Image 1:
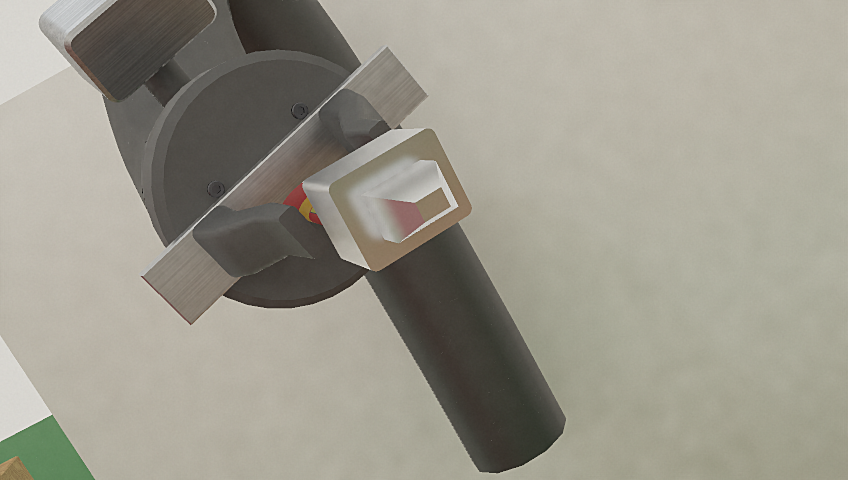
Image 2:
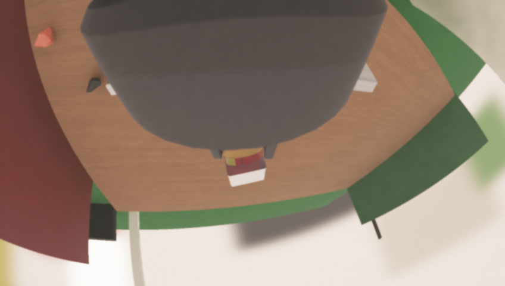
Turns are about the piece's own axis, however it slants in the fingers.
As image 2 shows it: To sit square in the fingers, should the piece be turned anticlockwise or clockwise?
clockwise
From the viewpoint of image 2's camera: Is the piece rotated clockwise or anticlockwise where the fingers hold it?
anticlockwise
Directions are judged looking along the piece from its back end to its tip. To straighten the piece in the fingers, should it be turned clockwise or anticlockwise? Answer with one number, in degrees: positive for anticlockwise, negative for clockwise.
-14
